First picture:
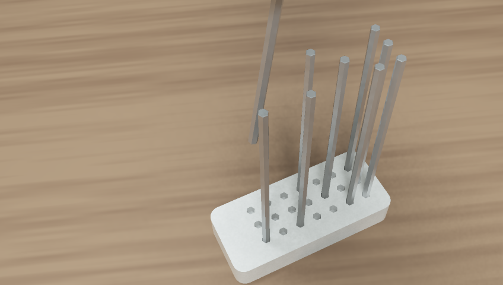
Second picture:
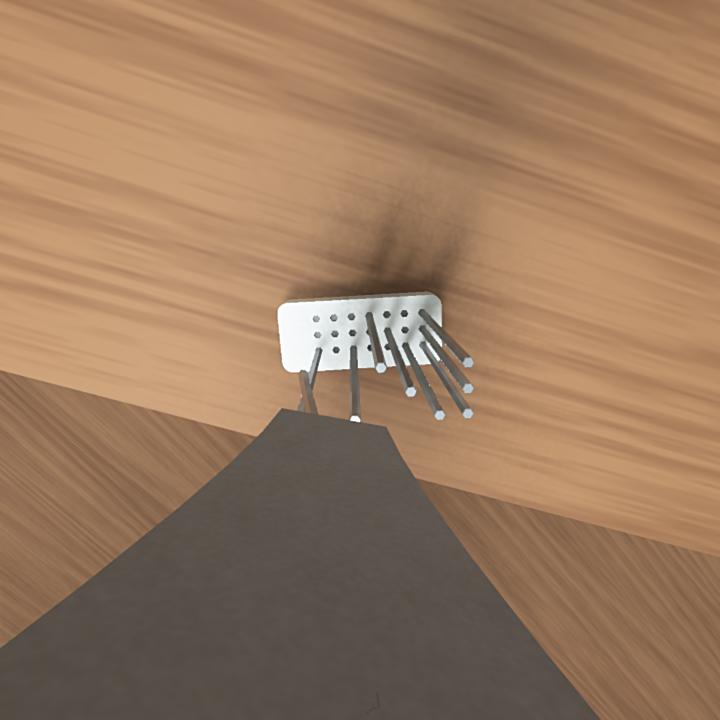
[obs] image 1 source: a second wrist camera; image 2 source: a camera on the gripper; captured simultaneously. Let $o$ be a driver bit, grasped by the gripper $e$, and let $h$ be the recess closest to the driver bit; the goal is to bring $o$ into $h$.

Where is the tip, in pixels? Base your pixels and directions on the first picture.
(252, 141)

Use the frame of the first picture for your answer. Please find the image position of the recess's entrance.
(258, 224)

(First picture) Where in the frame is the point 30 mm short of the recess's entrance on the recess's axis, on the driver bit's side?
(256, 183)

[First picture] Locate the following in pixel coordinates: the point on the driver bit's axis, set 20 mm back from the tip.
(260, 94)

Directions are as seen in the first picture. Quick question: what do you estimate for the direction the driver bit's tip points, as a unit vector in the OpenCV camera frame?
[-0.11, 0.63, 0.77]

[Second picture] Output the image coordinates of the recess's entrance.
(317, 335)

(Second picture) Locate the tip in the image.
(302, 373)

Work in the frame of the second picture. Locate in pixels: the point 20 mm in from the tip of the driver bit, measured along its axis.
(307, 394)

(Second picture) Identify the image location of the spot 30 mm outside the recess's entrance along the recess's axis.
(311, 353)

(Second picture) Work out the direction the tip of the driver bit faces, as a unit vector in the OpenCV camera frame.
[-0.18, -0.24, 0.96]

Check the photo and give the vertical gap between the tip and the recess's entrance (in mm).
55

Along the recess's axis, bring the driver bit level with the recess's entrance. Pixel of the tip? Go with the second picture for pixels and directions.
(316, 334)

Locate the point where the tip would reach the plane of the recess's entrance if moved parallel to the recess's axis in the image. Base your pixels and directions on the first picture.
(257, 224)

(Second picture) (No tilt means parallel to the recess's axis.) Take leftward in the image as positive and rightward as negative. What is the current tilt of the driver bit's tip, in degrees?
9°

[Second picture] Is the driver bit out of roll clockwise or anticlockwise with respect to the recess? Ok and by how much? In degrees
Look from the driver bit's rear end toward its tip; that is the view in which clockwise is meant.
Can't tell exactly from this view: probably between 21° clockwise and 11° anticlockwise. I'd look again from closer, or from another side.

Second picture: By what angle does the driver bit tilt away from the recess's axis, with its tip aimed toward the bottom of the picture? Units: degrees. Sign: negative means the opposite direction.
1
